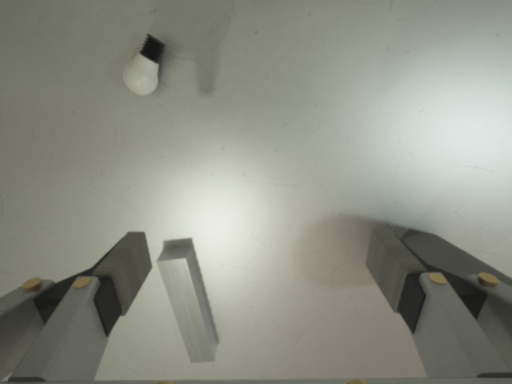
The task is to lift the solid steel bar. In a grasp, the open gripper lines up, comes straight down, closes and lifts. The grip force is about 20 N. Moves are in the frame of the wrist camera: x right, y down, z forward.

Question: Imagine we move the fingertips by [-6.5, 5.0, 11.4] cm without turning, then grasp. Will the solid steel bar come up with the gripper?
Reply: Yes

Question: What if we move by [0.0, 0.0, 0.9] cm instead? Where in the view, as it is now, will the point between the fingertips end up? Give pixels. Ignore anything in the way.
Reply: [257, 244]

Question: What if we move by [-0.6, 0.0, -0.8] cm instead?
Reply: [243, 253]
